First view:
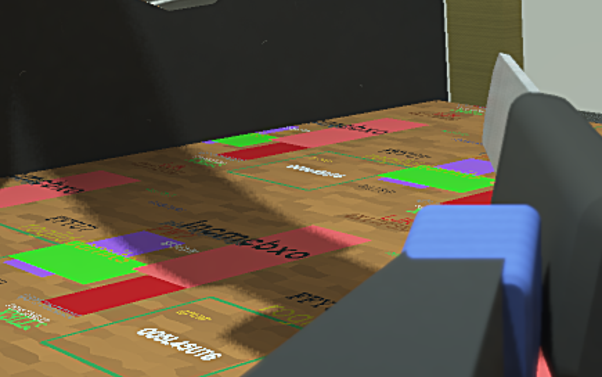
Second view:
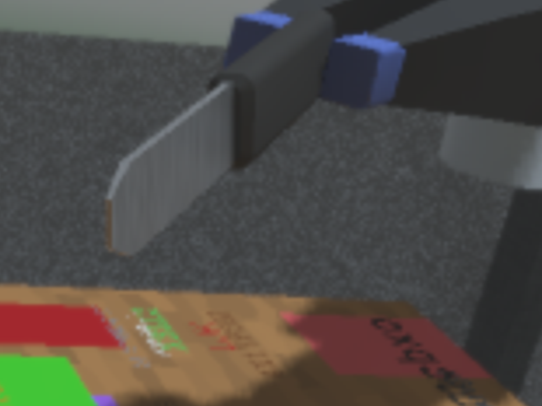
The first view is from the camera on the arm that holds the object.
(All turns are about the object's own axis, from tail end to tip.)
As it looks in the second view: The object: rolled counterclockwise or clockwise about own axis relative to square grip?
counterclockwise
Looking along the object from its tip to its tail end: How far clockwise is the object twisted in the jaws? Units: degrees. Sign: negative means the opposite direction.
-12
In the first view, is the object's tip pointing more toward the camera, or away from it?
away
